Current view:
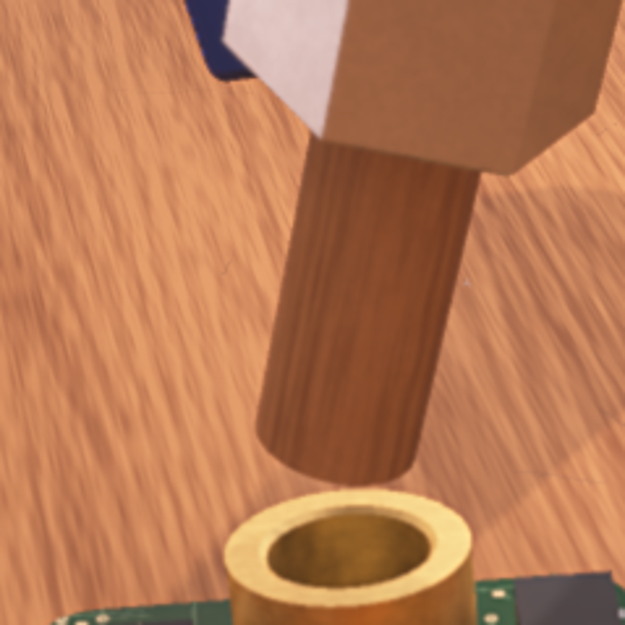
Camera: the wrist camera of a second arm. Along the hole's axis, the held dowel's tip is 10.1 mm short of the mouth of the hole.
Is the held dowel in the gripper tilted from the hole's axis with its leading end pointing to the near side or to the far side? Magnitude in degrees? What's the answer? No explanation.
8° to the far side

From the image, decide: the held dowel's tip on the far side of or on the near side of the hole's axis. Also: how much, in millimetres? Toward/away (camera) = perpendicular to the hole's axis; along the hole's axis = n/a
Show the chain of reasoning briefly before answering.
Leading end at (336, 438), hole at (348, 546)
Gap along the axis ≈ 10.1 mm
Pushed straight in, it lands at (346, 546)
Its miss has a component of 0.0 px to the near side
Scale that way ≈ 5.48 px/mm
Offset = 0.0 / 5.48 = 0.0 mm
=> 0.0 mm

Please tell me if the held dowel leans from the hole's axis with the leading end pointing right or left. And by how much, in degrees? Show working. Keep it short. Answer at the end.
Leading end at (336, 438)
30 mm back along its center line: (403, 117)
If it were straight, that would be at (300, 90)
The difference has a component of 99.5 px right
At about 12.88 px/mm, that's 99.5 / 12.88 = 7.7 mm
Its back end leans asin(7.7 / 30) = 15° that way, so its leading end points left
=> 15° left
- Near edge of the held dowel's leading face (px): (337, 484)
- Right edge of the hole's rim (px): (430, 539)
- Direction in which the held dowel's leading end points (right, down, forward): [-0.27, 0.73, 0.62]
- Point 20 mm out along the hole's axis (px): (326, 329)
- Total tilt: 17°
